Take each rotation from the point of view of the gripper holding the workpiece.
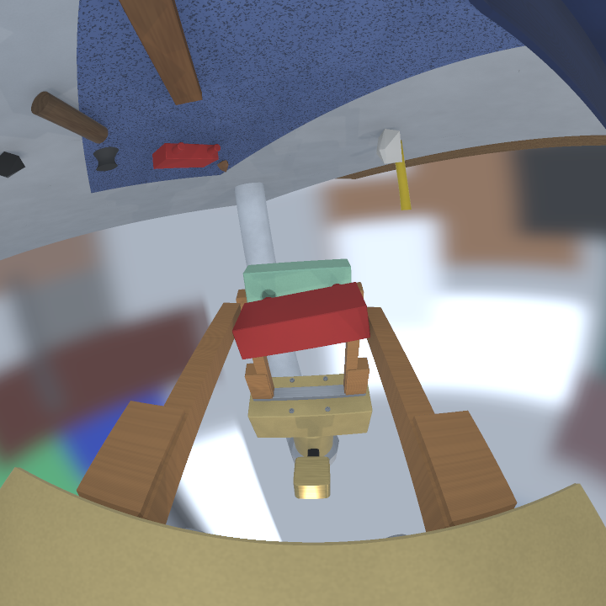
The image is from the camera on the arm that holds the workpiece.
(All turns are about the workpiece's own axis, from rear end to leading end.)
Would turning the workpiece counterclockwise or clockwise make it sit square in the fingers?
clockwise

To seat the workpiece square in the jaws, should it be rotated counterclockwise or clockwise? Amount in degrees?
14 degrees clockwise
